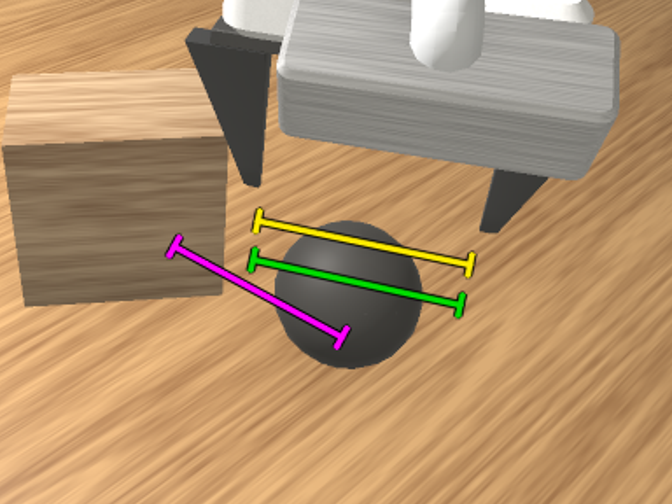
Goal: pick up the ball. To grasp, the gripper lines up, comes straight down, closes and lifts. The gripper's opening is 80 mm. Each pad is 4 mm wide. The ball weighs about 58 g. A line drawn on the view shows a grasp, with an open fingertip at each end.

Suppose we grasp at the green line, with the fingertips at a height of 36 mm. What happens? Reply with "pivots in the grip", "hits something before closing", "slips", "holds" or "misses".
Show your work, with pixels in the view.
Open fingertips: [253, 259] and [460, 305]
Way in: clear.
The fingers overlap it by 21 mm from their tips.
Width at the pads: 54 mm
Once gripped, the pads press on it about 10° from head-on.
Weight: about 58 g
Center of mass: [347, 294], 2 mm horizontally from the middle of where it's gripped
The pads can hold that.
Answer: holds
